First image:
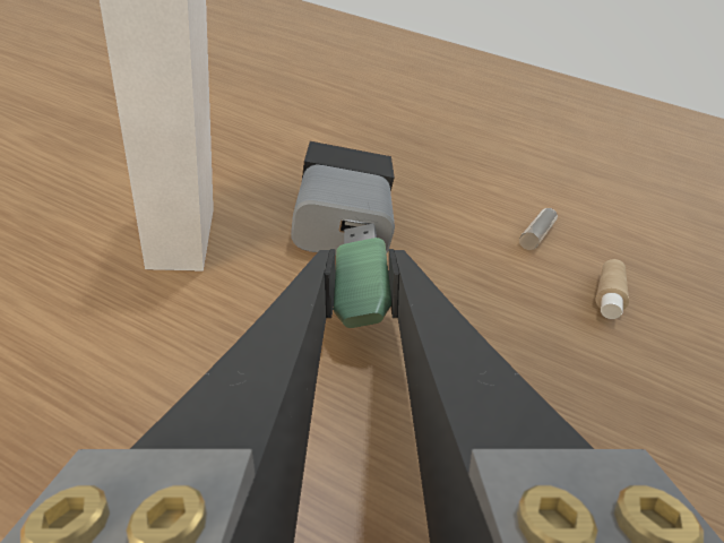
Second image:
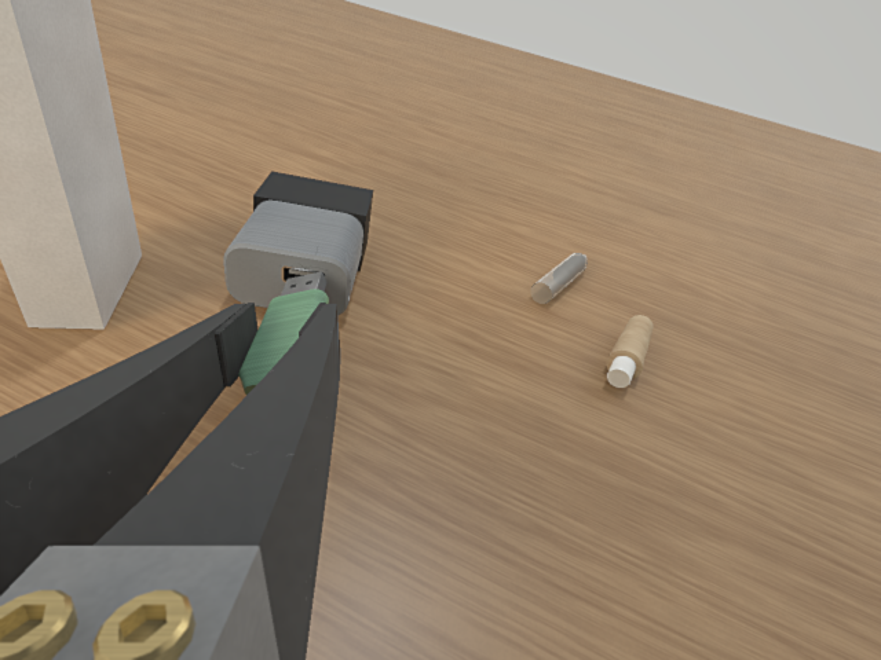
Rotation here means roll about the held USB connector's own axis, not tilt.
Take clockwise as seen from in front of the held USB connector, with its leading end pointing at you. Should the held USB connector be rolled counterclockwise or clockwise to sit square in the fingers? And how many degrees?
13° counterclockwise
